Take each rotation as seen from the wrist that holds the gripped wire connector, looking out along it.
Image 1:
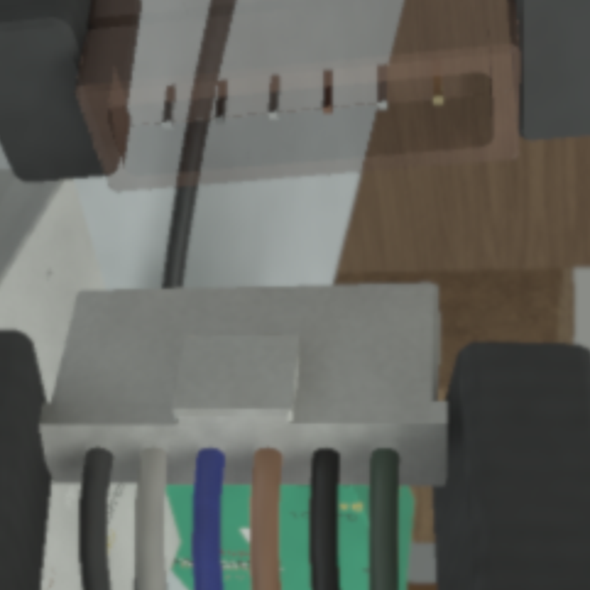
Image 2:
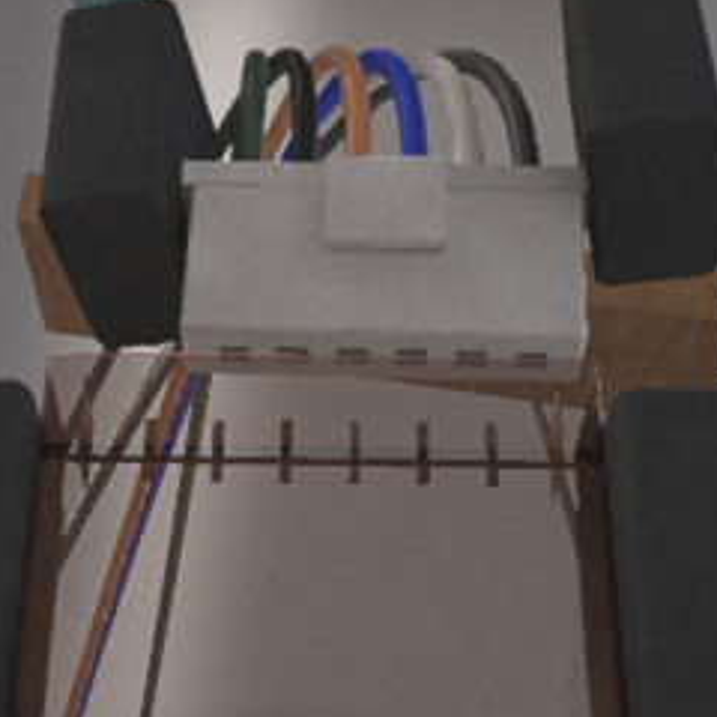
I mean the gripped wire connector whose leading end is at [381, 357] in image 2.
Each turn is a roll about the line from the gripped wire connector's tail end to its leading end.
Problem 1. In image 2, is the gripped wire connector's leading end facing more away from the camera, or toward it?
Toward
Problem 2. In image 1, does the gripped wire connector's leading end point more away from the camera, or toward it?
Away
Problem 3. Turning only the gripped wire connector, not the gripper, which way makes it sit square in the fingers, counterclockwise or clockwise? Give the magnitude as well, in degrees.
Clockwise, 8 degrees
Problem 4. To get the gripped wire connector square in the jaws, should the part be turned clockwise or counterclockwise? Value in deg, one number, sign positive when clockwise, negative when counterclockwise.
8
